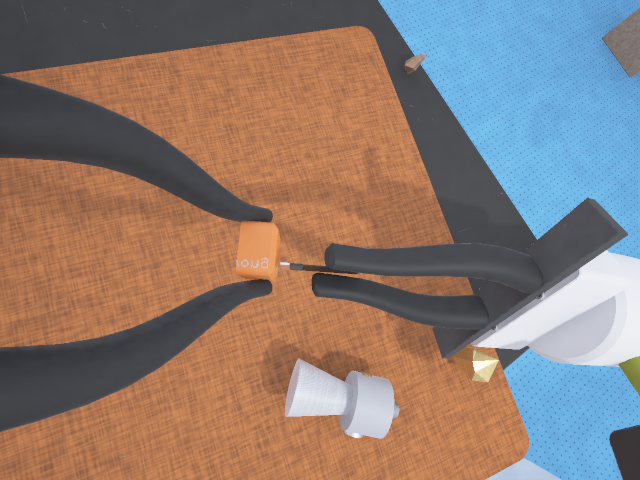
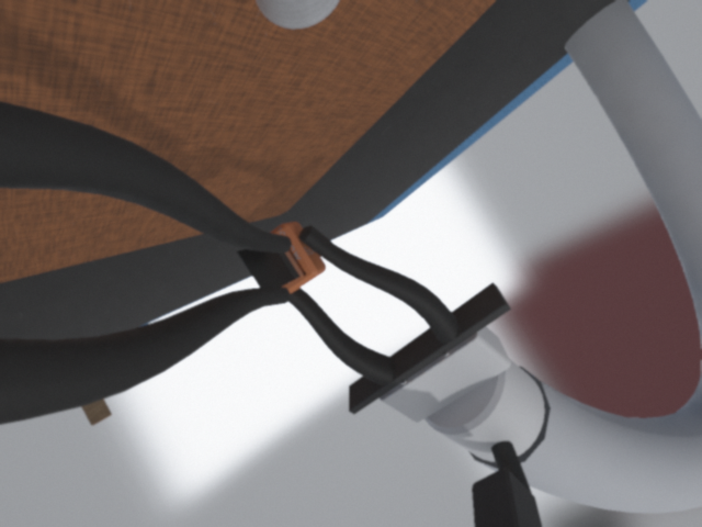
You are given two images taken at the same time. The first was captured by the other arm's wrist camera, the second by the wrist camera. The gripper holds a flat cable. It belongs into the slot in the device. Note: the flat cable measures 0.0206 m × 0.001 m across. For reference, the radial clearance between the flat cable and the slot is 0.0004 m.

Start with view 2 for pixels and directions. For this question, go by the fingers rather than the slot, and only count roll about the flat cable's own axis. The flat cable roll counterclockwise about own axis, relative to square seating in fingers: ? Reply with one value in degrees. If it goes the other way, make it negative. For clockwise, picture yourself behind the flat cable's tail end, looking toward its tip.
32
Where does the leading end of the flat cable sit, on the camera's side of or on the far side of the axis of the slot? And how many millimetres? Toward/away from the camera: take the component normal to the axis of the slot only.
0.0 mm
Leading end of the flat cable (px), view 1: (281, 266)
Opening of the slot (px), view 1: (276, 265)
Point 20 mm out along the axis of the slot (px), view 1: (318, 268)
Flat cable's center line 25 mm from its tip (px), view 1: (333, 269)
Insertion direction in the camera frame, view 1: [-0.99, -0.08, -0.08]
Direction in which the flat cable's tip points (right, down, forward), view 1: [-0.99, -0.08, -0.08]
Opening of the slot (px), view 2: (293, 257)
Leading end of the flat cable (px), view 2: (291, 257)
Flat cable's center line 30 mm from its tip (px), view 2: (261, 269)
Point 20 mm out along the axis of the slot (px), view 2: (274, 264)
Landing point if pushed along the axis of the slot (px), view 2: (293, 257)
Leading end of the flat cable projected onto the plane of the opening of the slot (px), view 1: (276, 265)
